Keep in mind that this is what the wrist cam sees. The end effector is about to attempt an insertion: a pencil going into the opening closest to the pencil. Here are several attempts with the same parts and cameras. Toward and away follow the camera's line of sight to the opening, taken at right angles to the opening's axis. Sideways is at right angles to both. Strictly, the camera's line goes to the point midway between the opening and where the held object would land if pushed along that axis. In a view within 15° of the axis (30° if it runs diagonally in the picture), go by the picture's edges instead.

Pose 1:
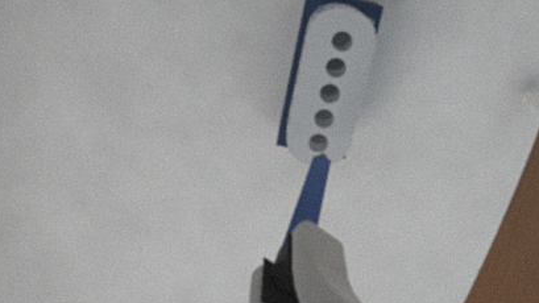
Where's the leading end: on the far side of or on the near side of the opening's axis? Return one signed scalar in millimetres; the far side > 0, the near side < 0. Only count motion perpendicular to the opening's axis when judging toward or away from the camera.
2.5
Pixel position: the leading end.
x=323, y=153

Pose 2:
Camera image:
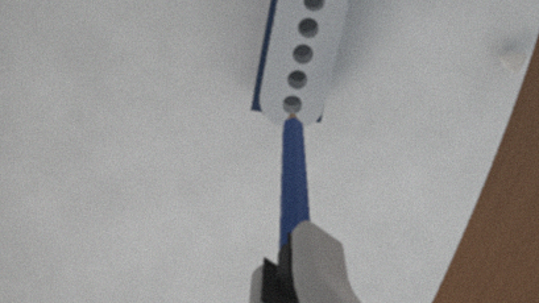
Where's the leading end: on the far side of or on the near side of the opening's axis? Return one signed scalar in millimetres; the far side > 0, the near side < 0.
0.0
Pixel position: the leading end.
x=292, y=111

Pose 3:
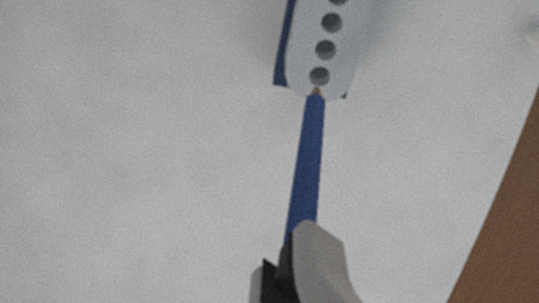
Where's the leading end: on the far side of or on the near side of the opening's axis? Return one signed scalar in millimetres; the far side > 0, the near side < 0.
2.8
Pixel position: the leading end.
x=317, y=84

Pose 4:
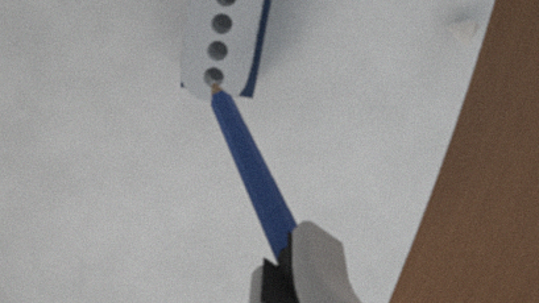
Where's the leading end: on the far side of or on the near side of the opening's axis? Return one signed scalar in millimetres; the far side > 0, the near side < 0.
-2.0
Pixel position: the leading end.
x=212, y=81
